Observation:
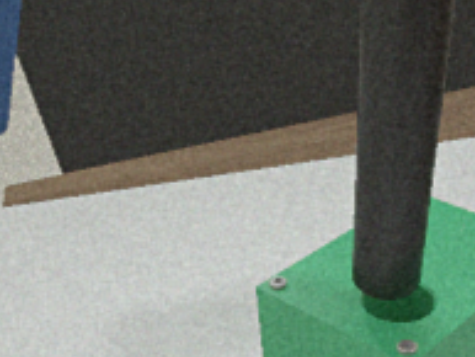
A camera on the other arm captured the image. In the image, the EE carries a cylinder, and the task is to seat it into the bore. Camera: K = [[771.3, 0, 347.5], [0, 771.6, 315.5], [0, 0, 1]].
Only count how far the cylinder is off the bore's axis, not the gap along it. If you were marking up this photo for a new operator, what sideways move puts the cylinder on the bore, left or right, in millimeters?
Right, 4.5 mm
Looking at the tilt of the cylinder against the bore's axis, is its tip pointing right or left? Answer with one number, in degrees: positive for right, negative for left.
-2
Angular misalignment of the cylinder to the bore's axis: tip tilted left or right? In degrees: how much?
Left, 2 degrees
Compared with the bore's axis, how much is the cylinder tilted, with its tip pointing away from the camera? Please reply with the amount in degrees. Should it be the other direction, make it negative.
9
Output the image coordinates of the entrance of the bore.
(398, 299)
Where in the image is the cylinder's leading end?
(386, 278)
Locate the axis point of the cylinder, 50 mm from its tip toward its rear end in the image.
(396, 149)
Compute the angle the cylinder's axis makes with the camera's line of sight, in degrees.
47 degrees
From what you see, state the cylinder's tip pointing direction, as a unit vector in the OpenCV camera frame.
[-0.02, 0.70, 0.71]
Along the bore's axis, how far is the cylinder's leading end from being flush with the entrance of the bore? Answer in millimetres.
7.6 mm
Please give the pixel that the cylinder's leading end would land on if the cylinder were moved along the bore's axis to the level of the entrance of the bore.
(385, 297)
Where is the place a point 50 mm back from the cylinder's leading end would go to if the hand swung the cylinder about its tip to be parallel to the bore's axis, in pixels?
(389, 136)
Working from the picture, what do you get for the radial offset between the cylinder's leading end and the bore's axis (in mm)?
4.6 mm
